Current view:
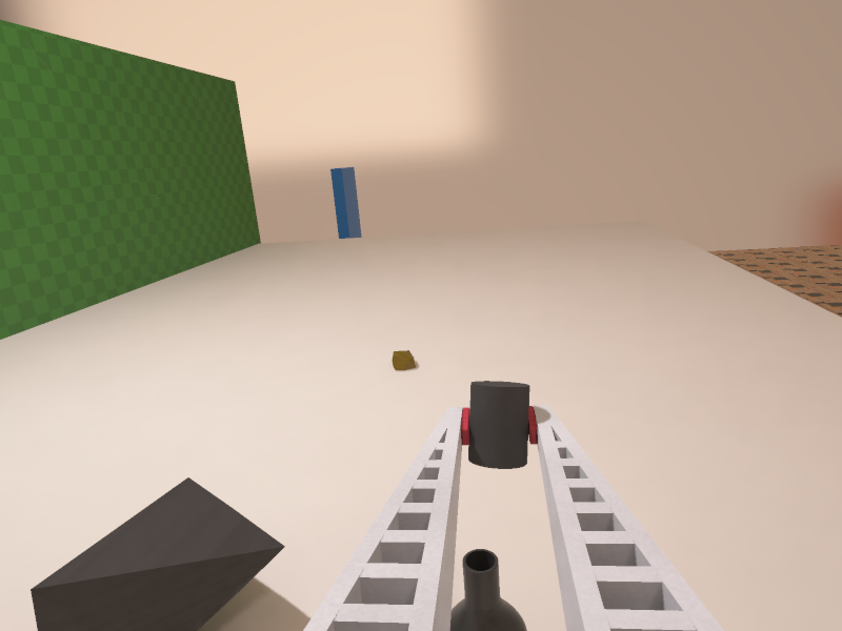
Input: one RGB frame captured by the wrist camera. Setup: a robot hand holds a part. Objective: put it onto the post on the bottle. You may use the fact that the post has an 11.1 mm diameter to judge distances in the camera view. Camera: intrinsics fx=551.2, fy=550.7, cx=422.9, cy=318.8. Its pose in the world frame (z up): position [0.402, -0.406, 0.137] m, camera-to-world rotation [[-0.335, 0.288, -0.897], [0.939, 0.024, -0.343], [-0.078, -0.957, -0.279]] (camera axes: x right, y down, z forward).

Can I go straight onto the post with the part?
Not yet. Tilt the part's back end 5° to the left and 18° nearer to the camera, pivoting on its bottom. Shift the part 6.5 mm to the left and 3.6 mm further from the camera. Then slide it straight on.
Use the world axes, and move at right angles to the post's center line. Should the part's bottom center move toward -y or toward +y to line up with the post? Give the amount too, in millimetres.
7.2 mm -y
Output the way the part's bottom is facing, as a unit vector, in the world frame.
[0.31, 0.00, -0.95]
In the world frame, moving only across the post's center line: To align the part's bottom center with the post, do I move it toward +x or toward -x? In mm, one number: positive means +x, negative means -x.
-1.8
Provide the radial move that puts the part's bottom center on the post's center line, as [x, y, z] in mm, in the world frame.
[-1.8, -7.2, 0.0]
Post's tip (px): (480, 560)
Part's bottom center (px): (497, 461)
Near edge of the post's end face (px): (480, 573)
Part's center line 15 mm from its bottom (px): (499, 408)
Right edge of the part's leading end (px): (527, 463)
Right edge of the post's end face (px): (498, 560)
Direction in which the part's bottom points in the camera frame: [-0.04, 1.00, -0.02]
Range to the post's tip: 18.6 cm
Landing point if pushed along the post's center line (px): (502, 568)
